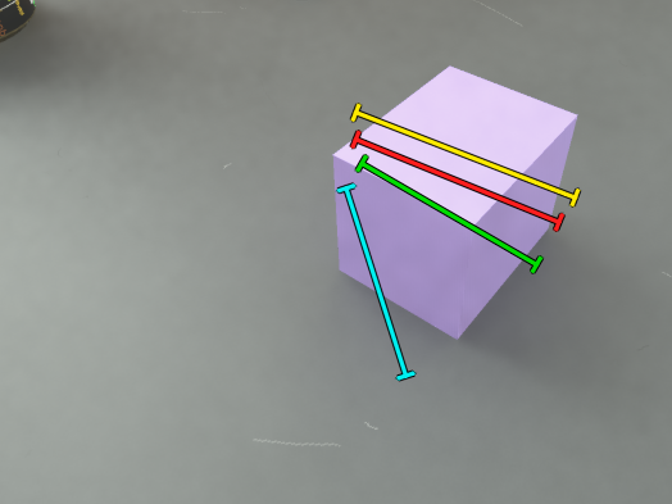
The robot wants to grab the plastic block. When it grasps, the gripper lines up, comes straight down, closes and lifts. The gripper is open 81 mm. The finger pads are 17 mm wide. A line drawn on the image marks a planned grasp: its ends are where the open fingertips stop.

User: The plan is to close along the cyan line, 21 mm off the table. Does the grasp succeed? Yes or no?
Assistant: No
